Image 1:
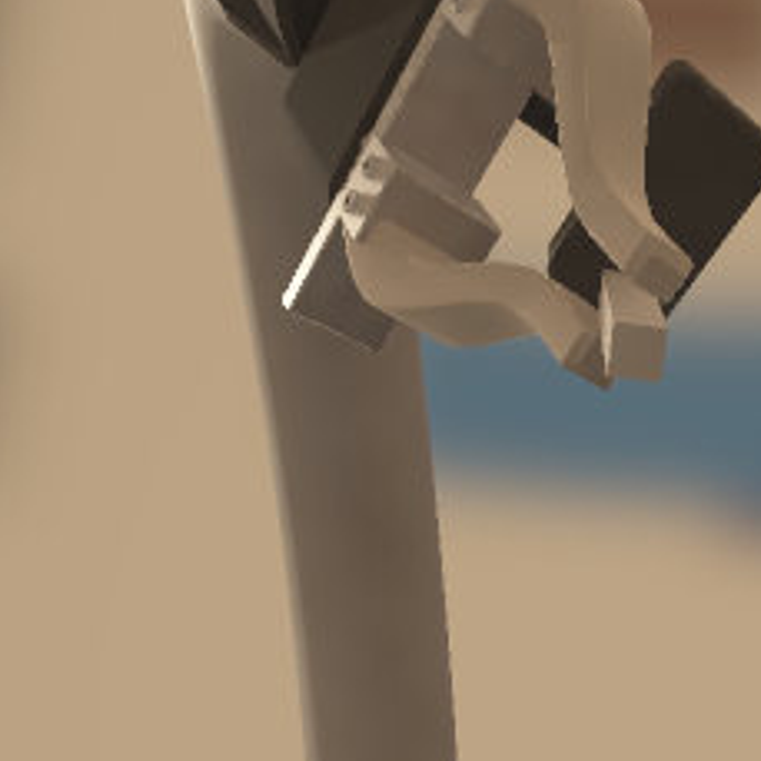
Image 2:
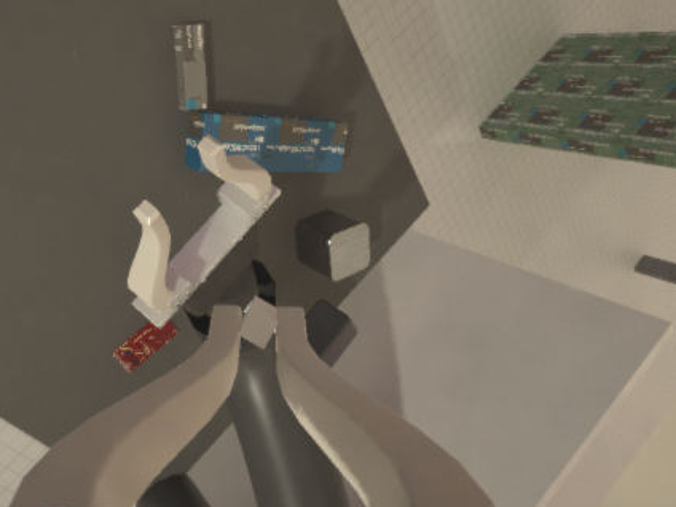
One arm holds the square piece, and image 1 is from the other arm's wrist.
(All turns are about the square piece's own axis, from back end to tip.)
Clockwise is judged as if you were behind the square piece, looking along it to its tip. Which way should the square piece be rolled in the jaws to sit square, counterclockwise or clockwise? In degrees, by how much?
counterclockwise, 28.1°
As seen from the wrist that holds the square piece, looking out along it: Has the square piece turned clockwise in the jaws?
yes
